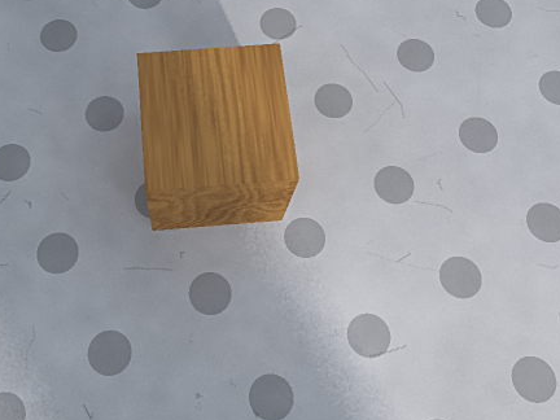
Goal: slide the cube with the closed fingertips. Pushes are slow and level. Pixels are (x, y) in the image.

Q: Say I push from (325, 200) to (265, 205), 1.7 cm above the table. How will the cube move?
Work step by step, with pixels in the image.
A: In the image, it goes mostly left.
The center of mass is at (213, 141). Projected to the push's height, it's at (212, 152).
The push's line passes below the center of mass.
Pushing left, below the center of mass, turns it clockwise.
Answer: It slides, and turns clockwise by about 15° (seen from above).
